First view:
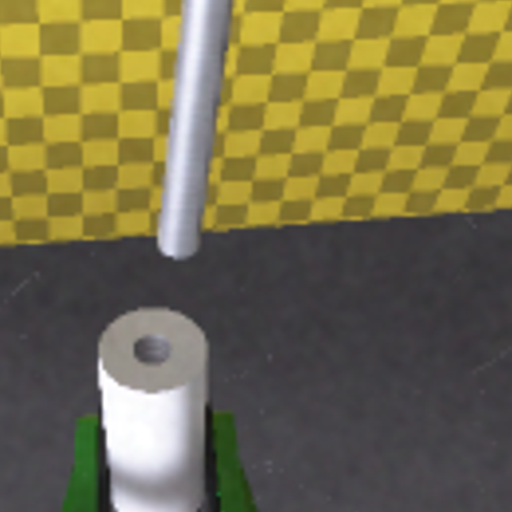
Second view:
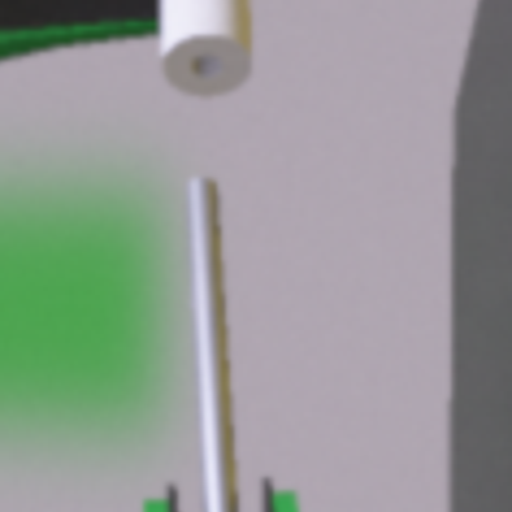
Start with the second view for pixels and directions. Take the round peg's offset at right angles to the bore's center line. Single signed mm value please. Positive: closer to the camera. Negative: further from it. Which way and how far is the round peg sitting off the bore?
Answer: -3
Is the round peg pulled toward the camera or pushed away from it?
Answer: pushed
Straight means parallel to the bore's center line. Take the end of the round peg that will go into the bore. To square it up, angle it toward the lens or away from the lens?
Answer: Away from the lens
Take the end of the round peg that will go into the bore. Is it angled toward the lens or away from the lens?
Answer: Toward the lens
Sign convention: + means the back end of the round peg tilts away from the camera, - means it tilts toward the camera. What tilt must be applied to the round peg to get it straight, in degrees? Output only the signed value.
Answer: -5.6
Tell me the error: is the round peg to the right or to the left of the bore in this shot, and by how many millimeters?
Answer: To the left, 1 millimeter
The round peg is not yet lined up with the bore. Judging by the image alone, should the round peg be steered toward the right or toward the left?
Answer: Toward the right
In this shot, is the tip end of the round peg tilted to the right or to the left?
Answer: It's tilted to the left.
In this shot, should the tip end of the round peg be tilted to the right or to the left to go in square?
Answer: It should be tilted to the right.
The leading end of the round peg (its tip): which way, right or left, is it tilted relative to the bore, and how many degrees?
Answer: Left, 2.5°
